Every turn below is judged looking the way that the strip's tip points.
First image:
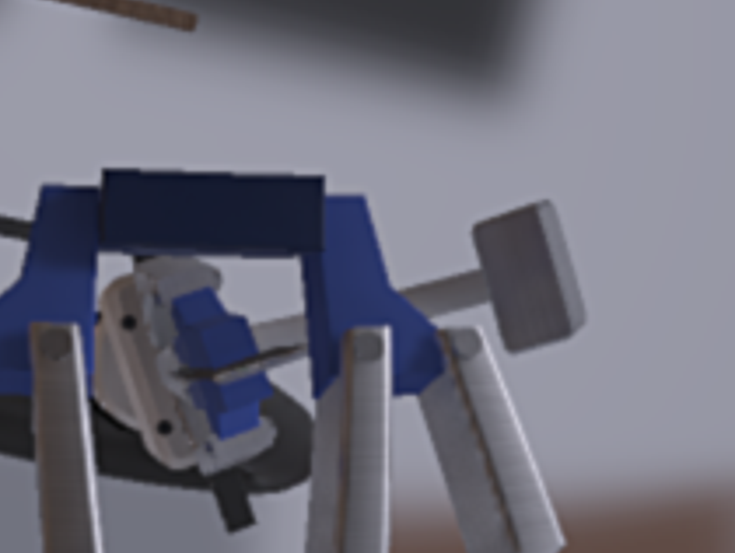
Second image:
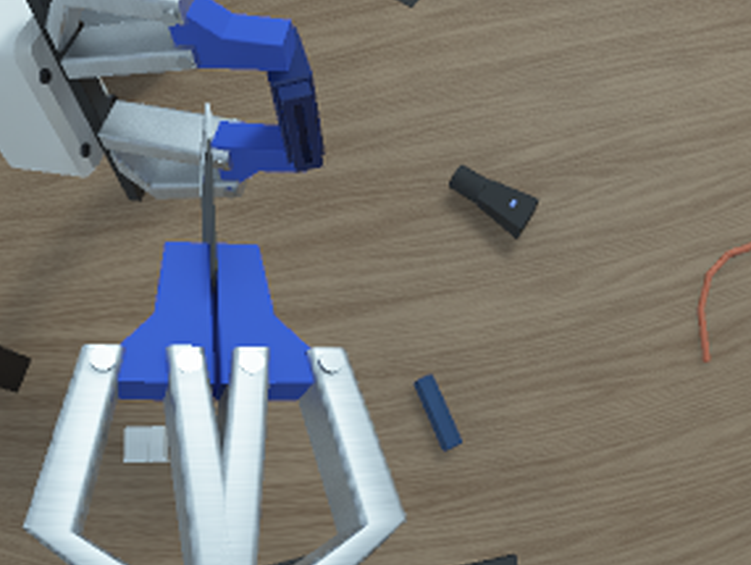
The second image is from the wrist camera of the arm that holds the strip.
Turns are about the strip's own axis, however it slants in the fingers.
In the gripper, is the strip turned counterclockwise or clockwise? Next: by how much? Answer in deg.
3.0° counterclockwise
